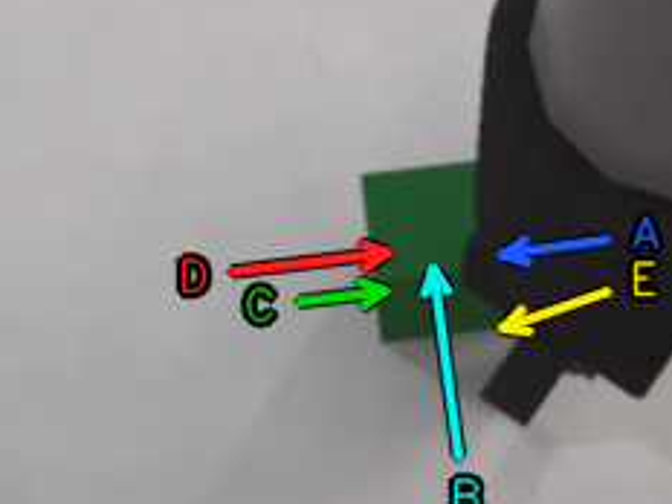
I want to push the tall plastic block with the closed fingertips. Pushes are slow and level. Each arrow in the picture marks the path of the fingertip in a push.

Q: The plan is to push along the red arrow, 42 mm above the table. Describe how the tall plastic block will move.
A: It slides along with almost no turn.
